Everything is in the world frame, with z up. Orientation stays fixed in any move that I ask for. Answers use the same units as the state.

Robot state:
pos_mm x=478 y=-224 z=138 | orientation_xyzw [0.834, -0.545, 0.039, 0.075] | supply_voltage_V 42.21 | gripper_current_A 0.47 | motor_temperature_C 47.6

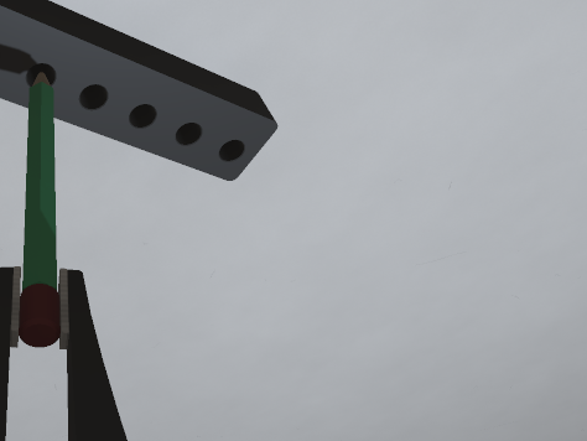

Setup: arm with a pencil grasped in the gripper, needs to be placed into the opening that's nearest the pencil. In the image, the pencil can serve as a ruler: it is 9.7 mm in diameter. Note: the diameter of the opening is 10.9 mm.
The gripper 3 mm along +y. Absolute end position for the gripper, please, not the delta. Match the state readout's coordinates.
x=478 y=-221 z=138
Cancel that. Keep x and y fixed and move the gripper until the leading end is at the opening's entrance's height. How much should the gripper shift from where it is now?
x=0 y=0 z=-2
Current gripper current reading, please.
0.47 A
